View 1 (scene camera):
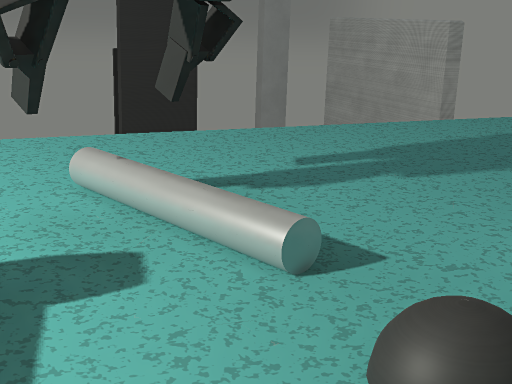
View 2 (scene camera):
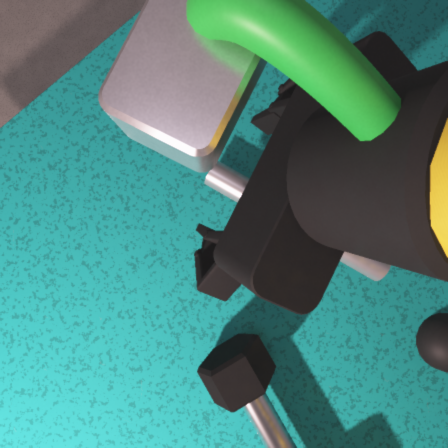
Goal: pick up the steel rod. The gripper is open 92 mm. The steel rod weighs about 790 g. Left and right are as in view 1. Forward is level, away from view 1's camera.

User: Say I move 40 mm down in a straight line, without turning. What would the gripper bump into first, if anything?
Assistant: Nothing
